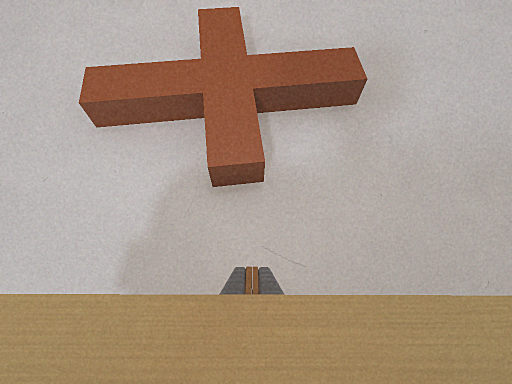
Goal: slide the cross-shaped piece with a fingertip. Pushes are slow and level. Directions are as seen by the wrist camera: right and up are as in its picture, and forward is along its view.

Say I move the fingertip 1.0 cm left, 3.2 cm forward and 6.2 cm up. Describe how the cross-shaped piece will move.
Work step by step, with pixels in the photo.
The push goes from [252, 277] to [232, 134].
In the photo, it goes mostly up.
The center of mass is at [227, 86].
The push's line passes through the center of mass.
Pushing up, through the center of mass, slides it with almost no turn.
Answer: It slides along with almost no turn.

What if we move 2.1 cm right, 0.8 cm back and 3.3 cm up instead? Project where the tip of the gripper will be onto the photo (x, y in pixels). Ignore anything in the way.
[310, 193]
